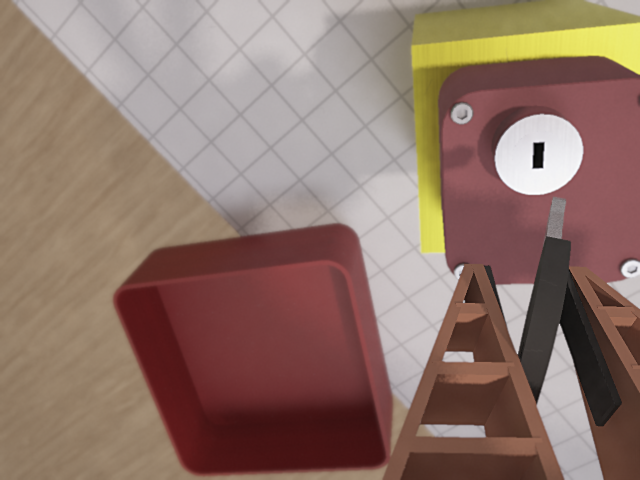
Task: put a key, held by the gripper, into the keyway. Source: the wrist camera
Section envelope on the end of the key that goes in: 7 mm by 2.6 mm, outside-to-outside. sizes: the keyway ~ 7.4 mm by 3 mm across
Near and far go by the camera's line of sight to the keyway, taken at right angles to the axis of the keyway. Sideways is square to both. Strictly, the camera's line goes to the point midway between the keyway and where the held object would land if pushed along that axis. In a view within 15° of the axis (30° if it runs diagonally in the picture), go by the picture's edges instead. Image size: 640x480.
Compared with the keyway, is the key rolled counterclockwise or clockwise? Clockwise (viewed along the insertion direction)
Clockwise
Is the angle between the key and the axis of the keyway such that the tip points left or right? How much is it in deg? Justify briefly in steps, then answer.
Tip at (558, 201)
50 mm back along its center line: (533, 358)
If it were straight, that would be at (633, 337)
The difference has a component of 98.8 px left
At about 7.31 px/mm, that's 98.8 / 7.31 = 13.5 mm
Its back end leans asin(13.5 / 50) = 16° that way, so its tip points right
Answer: 16° right
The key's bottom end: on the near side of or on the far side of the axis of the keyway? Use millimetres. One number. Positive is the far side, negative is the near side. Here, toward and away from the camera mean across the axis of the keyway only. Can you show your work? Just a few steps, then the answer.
Tip at (558, 201), keyway at (538, 155)
Gap along the axis ≈ 29.2 mm
Pushed straight in, it lands at (534, 159)
Its miss has a component of 1.9 px to the far side
Scale that way ≈ 3.63 px/mm
Offset = 1.9 / 3.63 = 0.5 mm
Answer: 0.5
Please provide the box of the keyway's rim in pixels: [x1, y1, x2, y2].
[531, 141, 545, 169]
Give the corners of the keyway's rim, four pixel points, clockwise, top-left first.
(532, 142), (545, 141), (543, 168), (531, 169)
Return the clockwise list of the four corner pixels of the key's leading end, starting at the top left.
(553, 196), (565, 198), (563, 207), (550, 205)
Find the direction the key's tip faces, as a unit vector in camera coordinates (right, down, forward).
[0.39, -0.52, 0.76]
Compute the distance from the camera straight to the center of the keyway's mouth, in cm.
16.2 cm
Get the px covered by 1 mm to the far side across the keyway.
3.6
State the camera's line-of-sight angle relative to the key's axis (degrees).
28
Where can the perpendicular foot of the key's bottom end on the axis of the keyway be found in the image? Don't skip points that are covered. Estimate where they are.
(562, 197)
